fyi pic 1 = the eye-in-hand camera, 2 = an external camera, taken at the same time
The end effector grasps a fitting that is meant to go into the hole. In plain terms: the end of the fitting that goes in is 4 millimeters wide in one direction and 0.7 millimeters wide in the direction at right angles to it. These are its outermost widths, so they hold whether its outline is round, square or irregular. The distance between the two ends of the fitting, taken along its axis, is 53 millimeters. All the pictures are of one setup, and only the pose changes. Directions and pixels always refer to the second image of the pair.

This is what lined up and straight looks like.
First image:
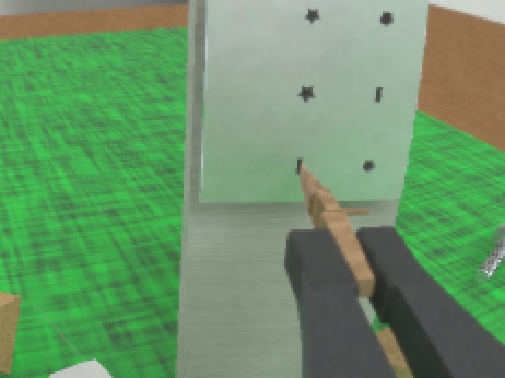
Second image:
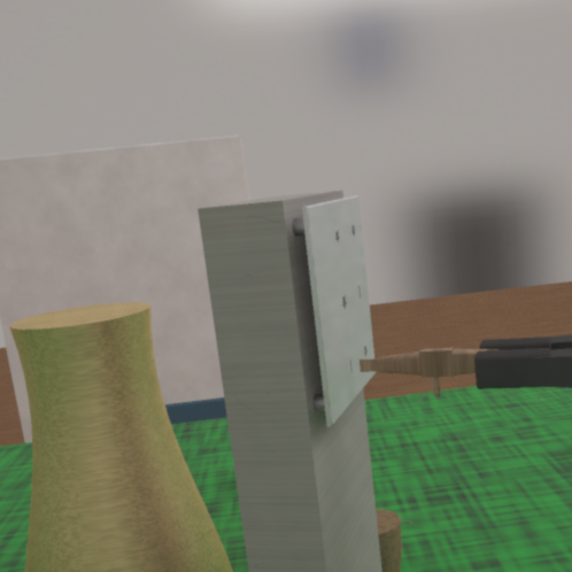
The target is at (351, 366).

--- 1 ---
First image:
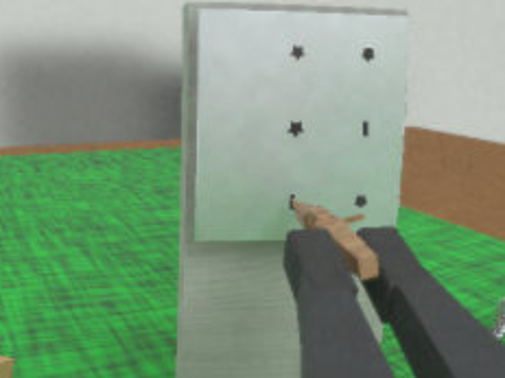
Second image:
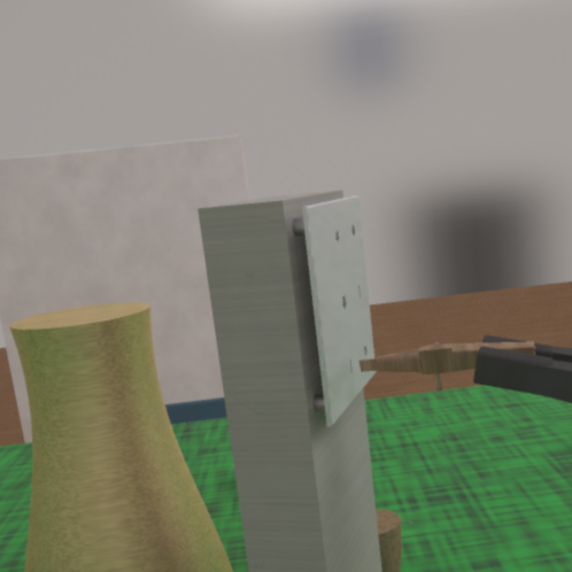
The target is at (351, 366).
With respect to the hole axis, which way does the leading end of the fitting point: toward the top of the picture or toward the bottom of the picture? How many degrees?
Down, 2.7°
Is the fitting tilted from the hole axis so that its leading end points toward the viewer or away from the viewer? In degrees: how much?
Toward, 1.1°
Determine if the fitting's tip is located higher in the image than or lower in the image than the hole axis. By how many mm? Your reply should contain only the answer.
0.0 mm
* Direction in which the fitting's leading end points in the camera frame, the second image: [-0.97, 0.09, 0.23]

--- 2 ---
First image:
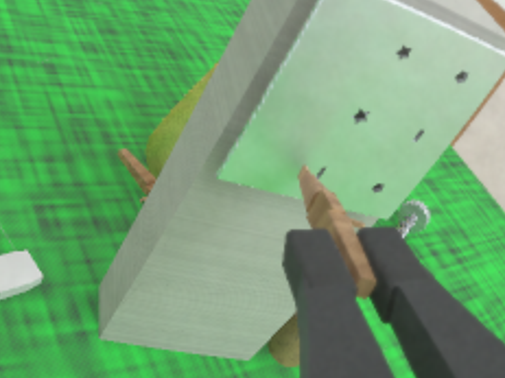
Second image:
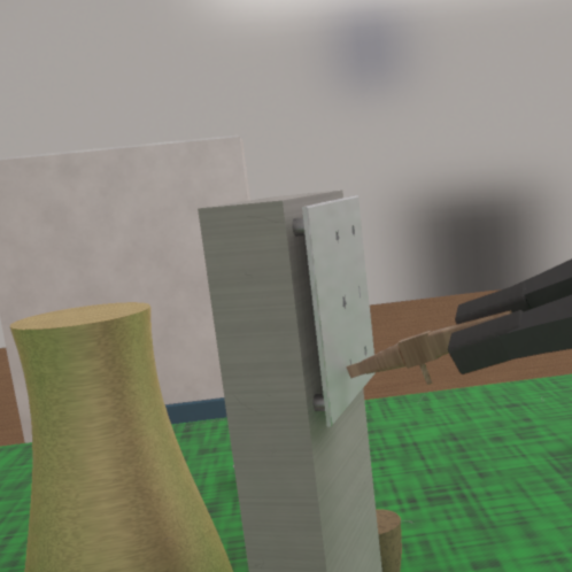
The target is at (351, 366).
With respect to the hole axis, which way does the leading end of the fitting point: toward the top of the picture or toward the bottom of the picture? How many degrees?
Down, 14.1°
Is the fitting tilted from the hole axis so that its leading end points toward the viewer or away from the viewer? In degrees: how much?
Away, 12.8°
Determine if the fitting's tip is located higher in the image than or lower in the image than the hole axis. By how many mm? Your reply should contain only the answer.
Lower, 1.9 mm
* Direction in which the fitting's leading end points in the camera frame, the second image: [-0.85, 0.29, 0.44]

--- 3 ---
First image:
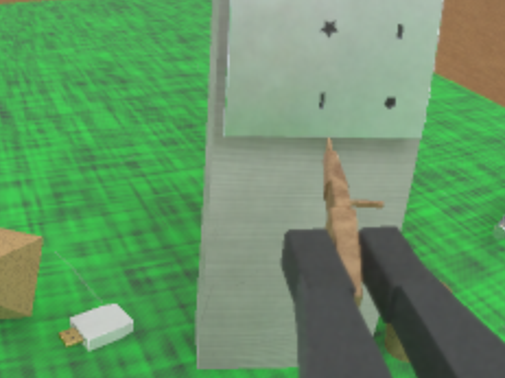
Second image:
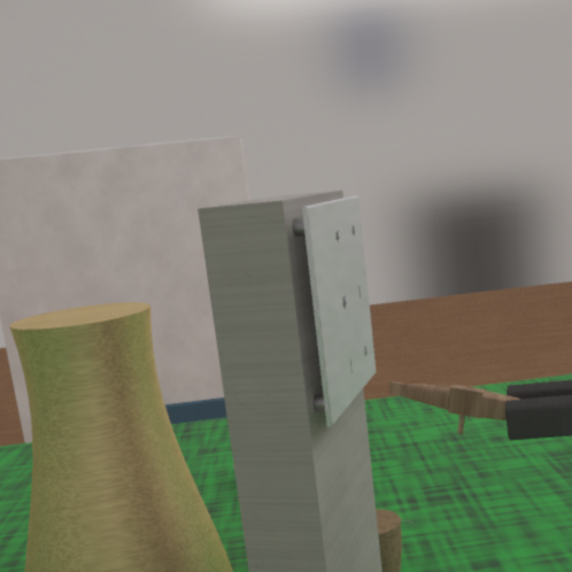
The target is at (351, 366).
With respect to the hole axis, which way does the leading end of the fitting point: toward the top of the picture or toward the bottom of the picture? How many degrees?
Up, 11.3°
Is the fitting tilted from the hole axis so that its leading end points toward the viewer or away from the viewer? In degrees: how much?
Away, 3.5°
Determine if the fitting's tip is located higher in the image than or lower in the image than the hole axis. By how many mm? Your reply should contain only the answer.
Lower, 7.1 mm
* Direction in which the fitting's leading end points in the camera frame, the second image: [-0.94, -0.15, 0.31]
